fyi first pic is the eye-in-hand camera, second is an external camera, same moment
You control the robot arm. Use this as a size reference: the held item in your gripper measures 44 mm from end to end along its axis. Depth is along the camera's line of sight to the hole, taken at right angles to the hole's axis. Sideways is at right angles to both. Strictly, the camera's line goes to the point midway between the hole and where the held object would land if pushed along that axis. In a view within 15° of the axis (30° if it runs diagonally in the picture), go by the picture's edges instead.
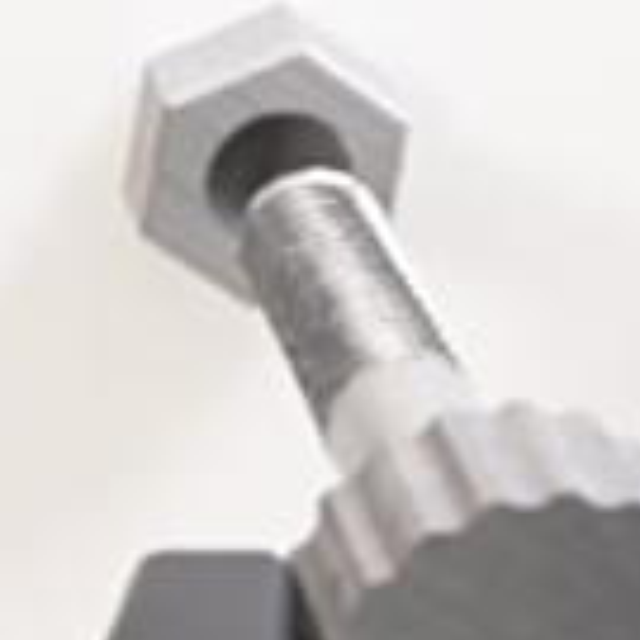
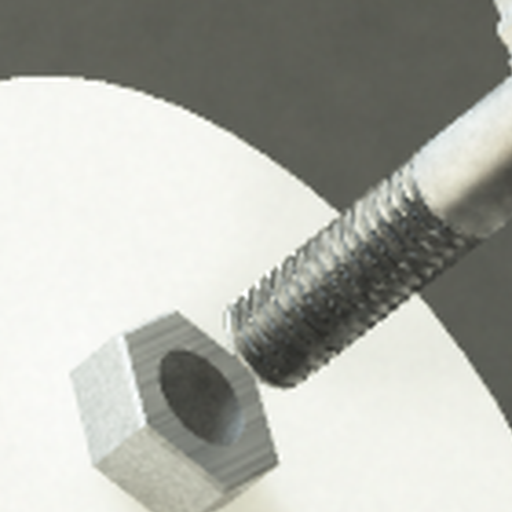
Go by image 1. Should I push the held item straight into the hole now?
Yes. It's lined up and straight, so guide it straight in.
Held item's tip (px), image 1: (307, 235)
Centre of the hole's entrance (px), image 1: (278, 179)
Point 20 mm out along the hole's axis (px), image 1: (364, 350)
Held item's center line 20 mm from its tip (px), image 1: (399, 417)
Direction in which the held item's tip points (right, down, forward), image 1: [-0.25, -0.33, 0.91]
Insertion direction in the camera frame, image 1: [-0.25, -0.33, 0.91]
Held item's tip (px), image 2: (261, 346)
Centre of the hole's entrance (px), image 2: (201, 397)
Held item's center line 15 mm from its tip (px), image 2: (396, 239)
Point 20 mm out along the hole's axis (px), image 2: (378, 256)
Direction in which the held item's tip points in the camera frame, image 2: [-0.60, 0.60, 0.53]
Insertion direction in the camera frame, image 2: [-0.60, 0.60, 0.53]
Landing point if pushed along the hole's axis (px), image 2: (199, 396)
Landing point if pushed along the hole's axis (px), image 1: (279, 177)
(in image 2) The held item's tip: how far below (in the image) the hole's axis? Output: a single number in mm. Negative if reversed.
-0.1
